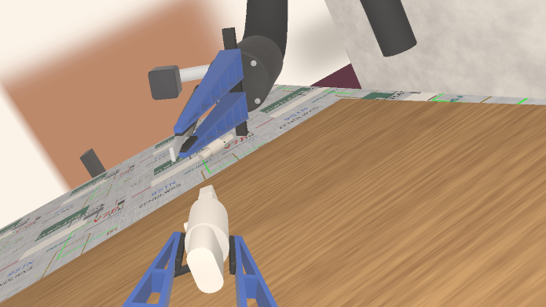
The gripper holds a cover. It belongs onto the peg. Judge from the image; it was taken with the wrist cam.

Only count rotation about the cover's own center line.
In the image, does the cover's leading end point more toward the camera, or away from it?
away
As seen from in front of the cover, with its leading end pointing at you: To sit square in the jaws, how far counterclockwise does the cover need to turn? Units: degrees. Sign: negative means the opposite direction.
24
